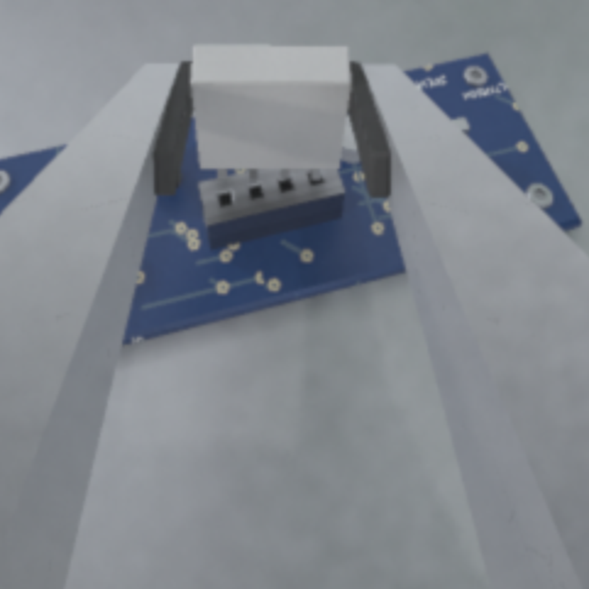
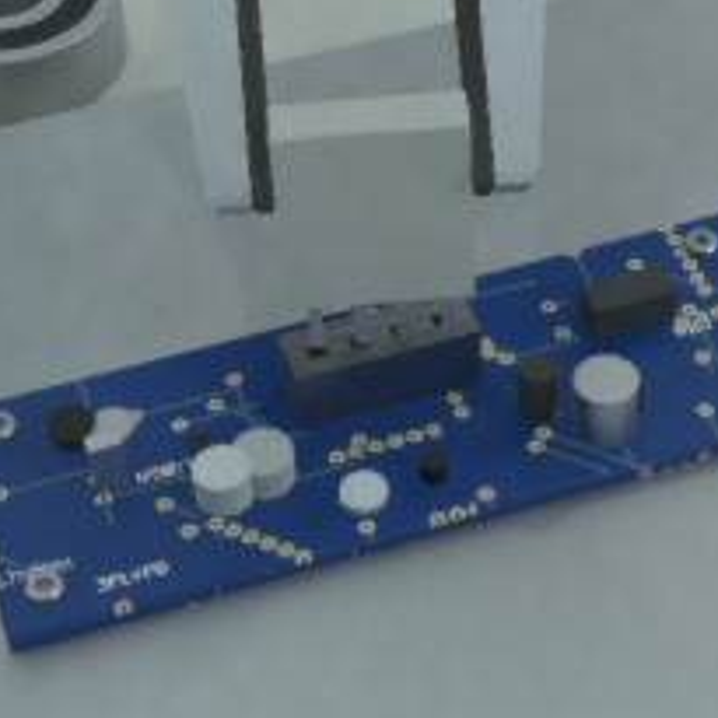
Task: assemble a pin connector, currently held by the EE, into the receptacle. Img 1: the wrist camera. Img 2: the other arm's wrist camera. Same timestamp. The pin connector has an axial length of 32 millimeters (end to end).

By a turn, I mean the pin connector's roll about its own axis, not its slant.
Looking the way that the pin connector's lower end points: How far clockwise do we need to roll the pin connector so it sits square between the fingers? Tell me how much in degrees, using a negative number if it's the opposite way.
0
